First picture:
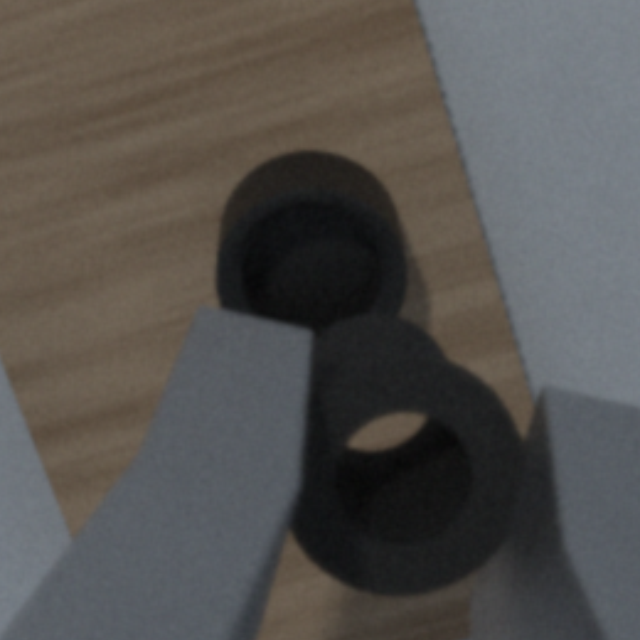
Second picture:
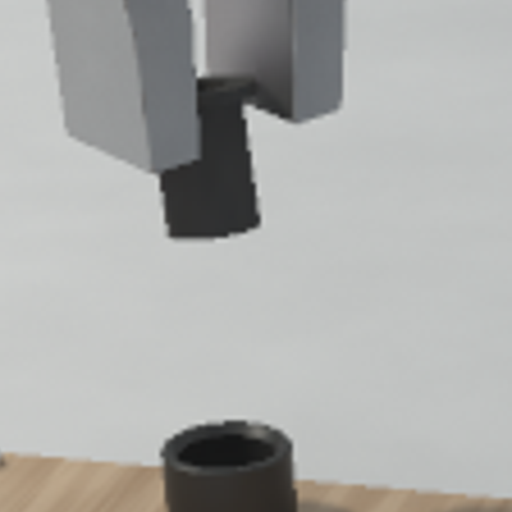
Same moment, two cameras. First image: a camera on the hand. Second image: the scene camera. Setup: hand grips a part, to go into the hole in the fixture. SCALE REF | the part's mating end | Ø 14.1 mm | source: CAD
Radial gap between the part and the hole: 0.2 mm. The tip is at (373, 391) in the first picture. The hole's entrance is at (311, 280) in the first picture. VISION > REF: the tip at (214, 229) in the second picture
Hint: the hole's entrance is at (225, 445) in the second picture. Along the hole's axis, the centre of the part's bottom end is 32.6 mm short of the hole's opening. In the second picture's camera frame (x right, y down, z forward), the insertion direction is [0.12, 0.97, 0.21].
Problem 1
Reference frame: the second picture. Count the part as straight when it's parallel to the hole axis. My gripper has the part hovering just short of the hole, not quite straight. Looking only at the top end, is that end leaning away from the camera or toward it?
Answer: Away from the camera.
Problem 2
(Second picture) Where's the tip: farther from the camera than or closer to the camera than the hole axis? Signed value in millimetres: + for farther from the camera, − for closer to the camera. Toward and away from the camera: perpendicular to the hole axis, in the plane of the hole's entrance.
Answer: +5.4
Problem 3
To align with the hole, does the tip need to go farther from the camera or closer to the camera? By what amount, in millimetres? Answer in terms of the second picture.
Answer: closer, 5.4 mm
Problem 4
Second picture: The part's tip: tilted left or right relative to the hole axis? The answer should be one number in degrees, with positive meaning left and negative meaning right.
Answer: -3
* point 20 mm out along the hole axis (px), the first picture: (314, 359)
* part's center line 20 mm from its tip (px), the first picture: (401, 471)
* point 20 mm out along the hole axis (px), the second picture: (214, 321)
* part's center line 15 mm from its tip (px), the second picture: (199, 132)
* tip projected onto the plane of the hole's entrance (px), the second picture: (232, 431)
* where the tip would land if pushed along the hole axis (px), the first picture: (359, 257)
